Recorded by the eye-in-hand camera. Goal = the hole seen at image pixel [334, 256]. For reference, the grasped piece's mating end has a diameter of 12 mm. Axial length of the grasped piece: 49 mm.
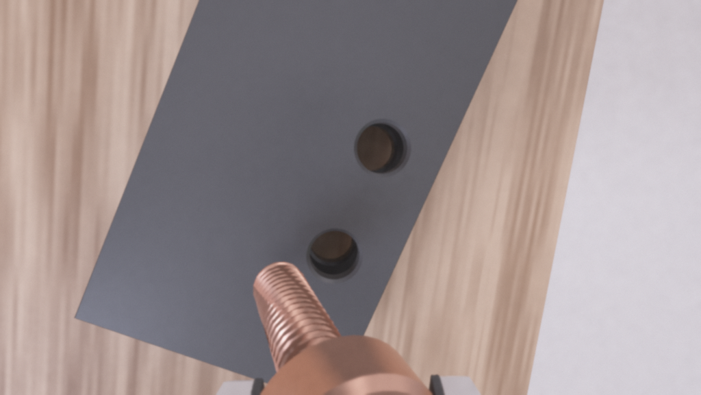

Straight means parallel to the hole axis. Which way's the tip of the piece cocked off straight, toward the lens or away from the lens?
Toward
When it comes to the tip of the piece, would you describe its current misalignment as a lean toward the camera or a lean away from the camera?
Toward
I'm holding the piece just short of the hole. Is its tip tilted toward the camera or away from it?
Toward the camera.
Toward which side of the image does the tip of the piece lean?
Left
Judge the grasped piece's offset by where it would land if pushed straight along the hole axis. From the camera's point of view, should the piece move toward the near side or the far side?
Toward the near side.
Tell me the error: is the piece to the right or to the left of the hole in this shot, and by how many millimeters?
To the left, 13.6 millimeters
